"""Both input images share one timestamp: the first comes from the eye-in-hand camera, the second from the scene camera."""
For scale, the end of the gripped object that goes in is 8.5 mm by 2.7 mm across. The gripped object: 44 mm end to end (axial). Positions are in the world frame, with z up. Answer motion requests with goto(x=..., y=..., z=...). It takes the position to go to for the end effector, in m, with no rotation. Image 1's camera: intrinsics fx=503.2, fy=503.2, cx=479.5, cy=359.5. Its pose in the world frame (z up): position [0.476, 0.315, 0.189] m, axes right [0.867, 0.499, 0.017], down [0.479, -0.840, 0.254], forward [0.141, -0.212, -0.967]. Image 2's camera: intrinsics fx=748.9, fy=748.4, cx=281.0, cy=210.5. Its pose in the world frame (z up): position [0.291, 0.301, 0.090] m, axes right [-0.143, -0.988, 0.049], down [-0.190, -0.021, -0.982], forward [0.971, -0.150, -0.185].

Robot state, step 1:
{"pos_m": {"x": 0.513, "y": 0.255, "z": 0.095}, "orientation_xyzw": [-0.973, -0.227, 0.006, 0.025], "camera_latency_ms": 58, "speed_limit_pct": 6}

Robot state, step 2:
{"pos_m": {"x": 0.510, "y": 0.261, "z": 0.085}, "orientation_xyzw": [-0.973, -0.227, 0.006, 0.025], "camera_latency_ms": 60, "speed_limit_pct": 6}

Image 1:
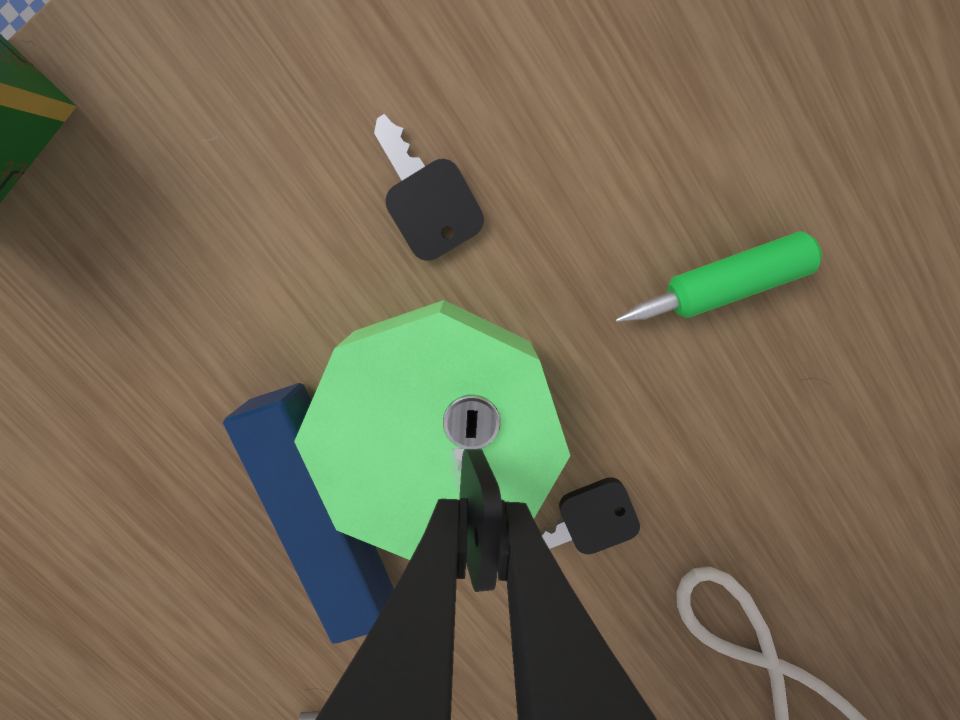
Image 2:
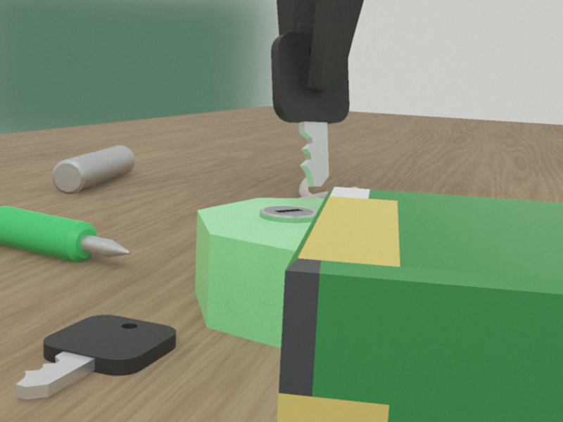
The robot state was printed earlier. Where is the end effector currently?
{"x": 0.510, "y": 0.261, "z": 0.085}
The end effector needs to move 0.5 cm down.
goto(x=0.510, y=0.261, z=0.080)
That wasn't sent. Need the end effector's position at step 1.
{"x": 0.513, "y": 0.255, "z": 0.095}
